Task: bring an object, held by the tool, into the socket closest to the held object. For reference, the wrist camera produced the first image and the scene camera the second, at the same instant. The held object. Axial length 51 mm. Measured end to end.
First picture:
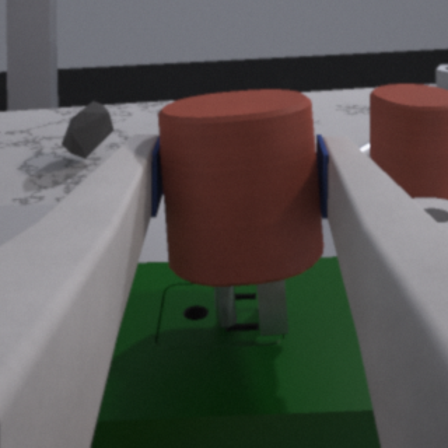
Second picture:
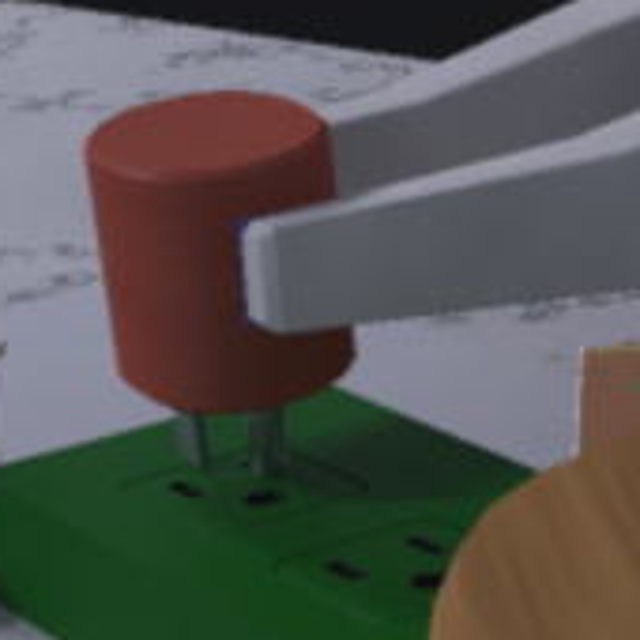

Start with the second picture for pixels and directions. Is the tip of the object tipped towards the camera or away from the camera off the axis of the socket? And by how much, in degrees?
6° away
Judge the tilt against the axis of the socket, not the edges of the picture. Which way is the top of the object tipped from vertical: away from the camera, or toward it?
toward
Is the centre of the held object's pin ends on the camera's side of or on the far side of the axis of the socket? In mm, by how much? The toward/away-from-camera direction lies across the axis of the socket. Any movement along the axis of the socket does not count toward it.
9 mm to the far side
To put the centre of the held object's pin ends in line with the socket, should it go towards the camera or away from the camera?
towards
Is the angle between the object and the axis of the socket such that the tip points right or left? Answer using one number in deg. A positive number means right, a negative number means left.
2
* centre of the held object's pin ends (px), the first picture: (251, 321)
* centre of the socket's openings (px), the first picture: (220, 311)
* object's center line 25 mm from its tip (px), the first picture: (243, 212)
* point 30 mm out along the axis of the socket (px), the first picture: (219, 188)
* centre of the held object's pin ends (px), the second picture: (250, 460)
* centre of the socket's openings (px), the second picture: (243, 487)
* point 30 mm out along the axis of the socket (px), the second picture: (222, 285)
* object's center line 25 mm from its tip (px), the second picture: (228, 301)
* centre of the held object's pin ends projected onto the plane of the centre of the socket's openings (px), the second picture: (251, 465)
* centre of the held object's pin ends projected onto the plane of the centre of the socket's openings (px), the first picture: (251, 324)
